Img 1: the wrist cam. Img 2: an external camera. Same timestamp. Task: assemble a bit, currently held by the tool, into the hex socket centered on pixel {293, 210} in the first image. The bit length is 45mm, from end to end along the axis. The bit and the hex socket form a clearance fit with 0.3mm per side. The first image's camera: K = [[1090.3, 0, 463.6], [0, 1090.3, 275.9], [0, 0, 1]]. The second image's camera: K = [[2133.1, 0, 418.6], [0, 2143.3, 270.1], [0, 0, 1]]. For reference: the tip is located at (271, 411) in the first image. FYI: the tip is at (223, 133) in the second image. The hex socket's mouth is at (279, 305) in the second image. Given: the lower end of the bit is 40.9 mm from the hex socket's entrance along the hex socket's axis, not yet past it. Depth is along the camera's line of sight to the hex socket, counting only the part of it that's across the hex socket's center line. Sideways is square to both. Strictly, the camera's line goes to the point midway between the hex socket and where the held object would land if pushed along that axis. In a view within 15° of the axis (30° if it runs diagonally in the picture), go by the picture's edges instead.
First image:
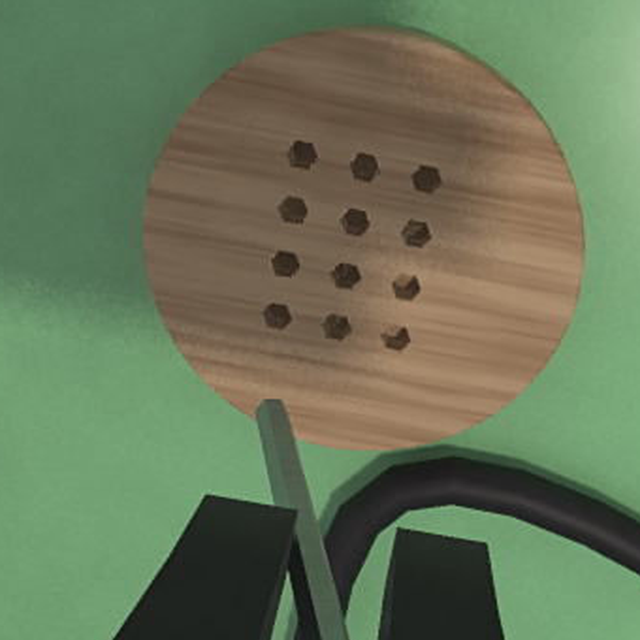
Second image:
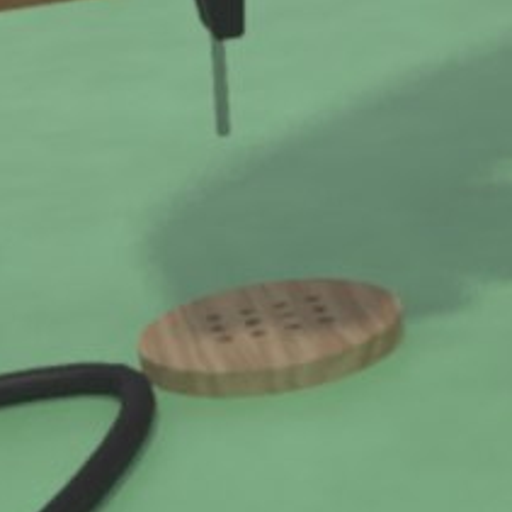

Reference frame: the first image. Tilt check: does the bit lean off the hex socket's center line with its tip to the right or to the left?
Left
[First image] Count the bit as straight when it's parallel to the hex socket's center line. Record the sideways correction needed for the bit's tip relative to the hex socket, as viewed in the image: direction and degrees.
Right, 14°
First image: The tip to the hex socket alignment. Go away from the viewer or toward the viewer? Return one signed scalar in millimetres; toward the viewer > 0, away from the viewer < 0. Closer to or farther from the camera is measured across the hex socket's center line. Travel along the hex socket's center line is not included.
5.6
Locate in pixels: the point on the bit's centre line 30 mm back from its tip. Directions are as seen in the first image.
(316, 601)
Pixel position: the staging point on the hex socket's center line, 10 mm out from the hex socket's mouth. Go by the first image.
(281, 234)
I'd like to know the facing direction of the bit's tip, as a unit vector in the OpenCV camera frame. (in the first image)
[-0.27, -0.32, 0.91]
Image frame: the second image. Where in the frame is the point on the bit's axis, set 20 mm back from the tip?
(218, 47)
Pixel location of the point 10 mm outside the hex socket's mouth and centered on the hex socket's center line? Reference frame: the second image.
(273, 261)
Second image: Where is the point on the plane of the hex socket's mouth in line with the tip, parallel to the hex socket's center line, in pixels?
(252, 317)
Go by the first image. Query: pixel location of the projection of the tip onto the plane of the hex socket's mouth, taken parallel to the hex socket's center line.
(324, 269)
